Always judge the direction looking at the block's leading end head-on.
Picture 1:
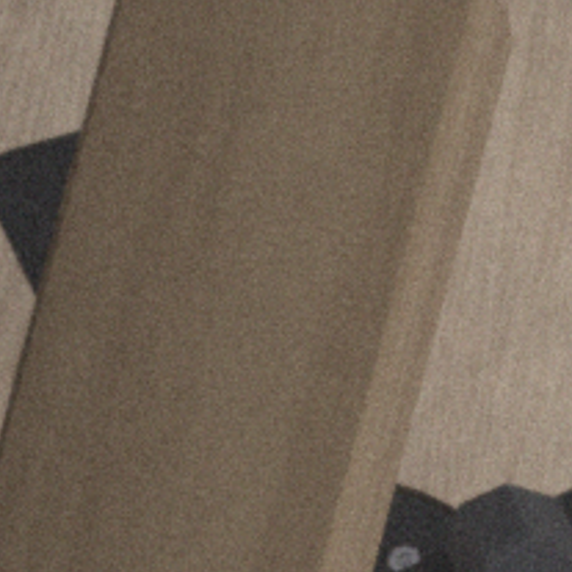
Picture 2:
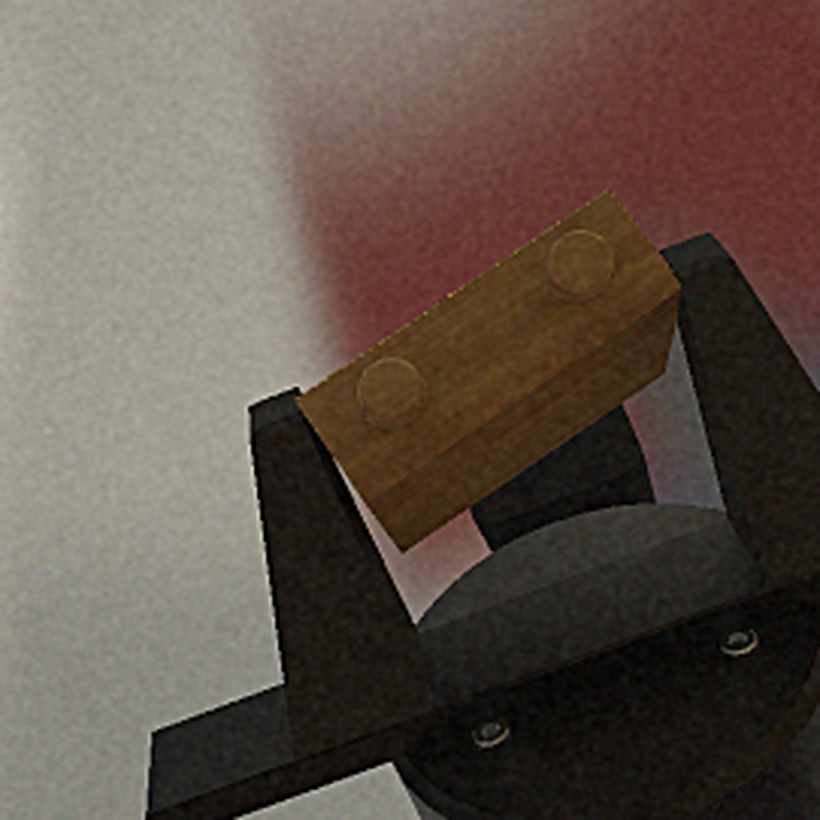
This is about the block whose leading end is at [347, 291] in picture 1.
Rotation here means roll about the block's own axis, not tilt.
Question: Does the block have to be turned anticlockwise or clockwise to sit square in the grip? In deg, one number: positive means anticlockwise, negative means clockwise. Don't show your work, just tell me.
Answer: -15
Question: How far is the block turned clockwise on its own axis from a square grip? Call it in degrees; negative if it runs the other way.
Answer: -15
